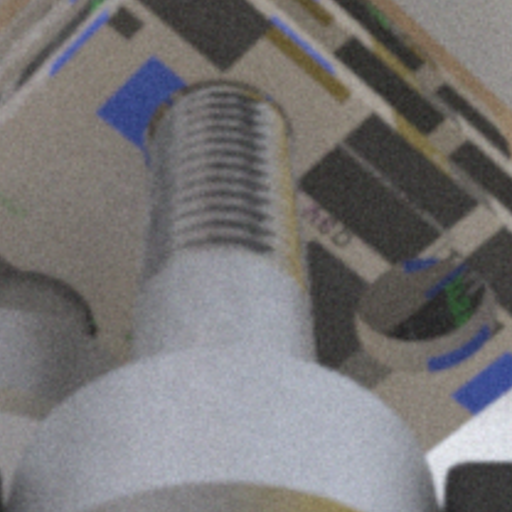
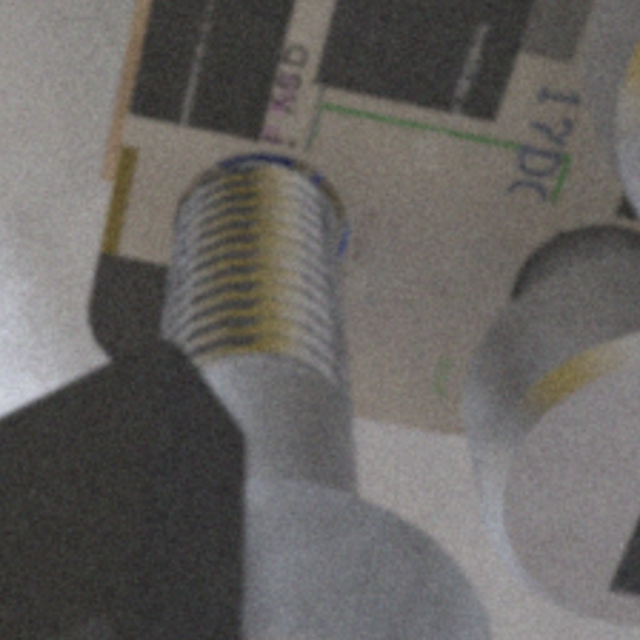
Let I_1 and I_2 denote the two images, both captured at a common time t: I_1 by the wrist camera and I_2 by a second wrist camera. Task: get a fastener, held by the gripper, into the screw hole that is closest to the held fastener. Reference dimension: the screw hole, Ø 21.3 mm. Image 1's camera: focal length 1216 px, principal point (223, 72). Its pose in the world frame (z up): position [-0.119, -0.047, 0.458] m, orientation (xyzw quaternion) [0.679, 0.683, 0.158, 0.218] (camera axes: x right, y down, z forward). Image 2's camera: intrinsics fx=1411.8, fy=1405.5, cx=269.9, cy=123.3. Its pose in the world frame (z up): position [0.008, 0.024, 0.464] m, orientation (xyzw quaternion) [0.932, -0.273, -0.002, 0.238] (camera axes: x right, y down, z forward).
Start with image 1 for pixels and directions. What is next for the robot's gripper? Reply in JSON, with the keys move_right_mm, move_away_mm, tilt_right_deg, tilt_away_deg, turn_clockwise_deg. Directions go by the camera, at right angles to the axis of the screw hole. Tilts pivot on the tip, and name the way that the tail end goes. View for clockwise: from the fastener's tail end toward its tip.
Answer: {"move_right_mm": -0.5, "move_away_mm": 0.3, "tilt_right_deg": 1, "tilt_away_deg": 0, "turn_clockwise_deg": 0}
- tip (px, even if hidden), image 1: (223, 146)
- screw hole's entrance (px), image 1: (219, 147)
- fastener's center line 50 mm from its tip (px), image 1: (223, 381)
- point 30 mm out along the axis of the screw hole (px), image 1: (220, 270)
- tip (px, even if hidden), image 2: (256, 230)
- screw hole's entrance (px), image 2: (260, 231)
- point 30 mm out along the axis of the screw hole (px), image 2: (257, 374)
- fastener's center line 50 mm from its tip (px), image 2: (251, 507)
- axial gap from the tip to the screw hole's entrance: 0.0002 m
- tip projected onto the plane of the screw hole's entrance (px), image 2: (256, 229)
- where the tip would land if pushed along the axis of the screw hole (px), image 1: (223, 145)
